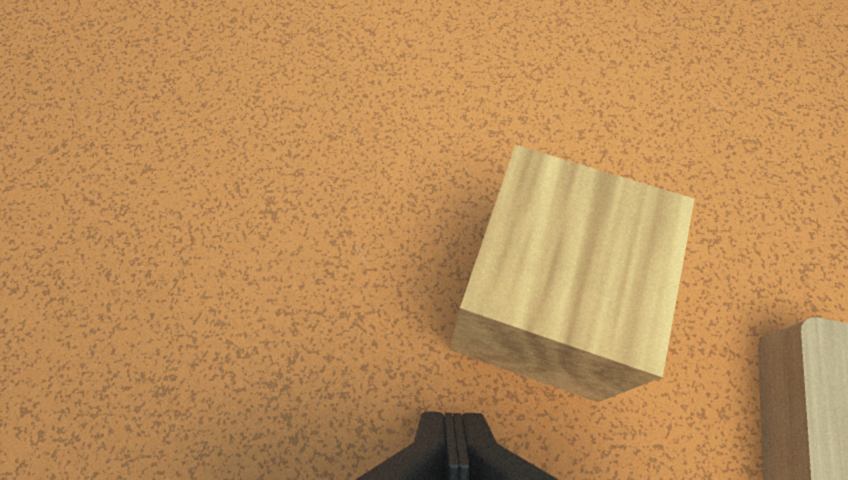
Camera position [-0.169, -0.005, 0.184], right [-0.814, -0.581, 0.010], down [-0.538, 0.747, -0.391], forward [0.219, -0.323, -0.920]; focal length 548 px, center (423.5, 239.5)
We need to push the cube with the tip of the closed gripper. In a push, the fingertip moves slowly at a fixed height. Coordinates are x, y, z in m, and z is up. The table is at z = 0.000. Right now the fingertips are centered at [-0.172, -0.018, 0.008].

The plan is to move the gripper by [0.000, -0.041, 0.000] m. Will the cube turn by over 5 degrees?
No

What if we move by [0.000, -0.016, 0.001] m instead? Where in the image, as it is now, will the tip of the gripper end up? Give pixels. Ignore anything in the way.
[481, 397]
